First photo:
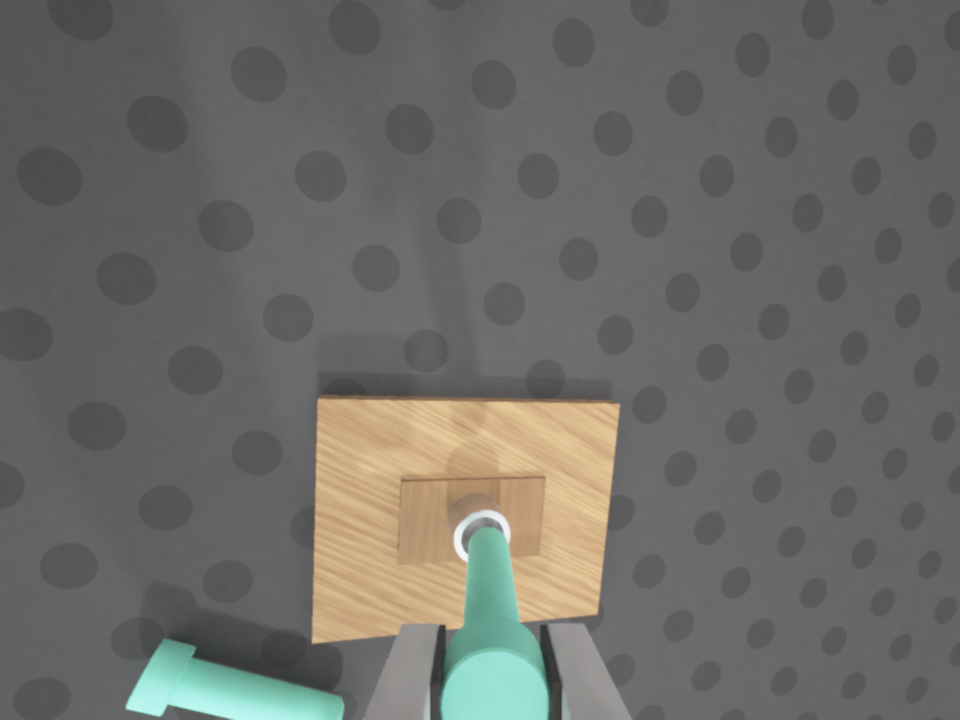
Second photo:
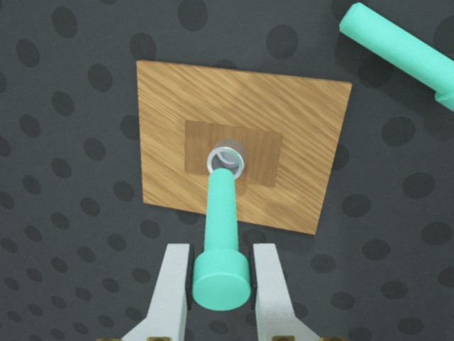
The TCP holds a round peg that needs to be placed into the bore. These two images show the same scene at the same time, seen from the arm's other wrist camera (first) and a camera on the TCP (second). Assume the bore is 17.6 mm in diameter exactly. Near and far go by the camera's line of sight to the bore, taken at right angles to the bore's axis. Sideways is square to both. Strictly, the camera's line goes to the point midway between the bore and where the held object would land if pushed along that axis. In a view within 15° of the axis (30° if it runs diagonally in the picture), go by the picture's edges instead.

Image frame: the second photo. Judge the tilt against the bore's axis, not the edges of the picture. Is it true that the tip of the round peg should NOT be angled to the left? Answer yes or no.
yes
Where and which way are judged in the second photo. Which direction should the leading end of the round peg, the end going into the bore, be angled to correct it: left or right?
right
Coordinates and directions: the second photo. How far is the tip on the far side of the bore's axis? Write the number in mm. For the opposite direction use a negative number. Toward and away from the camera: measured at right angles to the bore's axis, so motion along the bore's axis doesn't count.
2.7
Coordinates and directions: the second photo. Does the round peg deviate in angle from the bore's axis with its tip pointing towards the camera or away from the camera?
towards
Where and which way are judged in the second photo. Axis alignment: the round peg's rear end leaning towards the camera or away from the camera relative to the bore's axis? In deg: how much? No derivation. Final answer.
away, 2°
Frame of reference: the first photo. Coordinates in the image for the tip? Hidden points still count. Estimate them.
(488, 545)
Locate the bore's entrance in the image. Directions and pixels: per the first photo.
(482, 538)
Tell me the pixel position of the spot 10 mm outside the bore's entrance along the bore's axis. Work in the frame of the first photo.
(489, 552)
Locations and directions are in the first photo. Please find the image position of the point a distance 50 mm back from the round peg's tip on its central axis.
(491, 624)
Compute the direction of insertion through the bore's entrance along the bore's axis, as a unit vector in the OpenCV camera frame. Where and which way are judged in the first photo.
[-0.22, -0.13, 0.97]
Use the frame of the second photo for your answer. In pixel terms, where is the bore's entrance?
(224, 165)
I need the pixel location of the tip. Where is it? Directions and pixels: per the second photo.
(221, 177)
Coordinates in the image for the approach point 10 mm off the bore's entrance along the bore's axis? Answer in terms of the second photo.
(221, 171)
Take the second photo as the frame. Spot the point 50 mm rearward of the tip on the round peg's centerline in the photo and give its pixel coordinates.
(221, 240)
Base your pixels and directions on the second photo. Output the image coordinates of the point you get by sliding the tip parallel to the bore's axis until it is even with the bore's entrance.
(225, 169)
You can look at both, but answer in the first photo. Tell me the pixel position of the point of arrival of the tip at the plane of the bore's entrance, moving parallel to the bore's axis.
(481, 530)
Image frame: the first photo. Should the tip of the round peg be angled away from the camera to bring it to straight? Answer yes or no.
no
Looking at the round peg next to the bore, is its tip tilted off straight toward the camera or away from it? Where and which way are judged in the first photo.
Its tip is tilted off away from the camera.
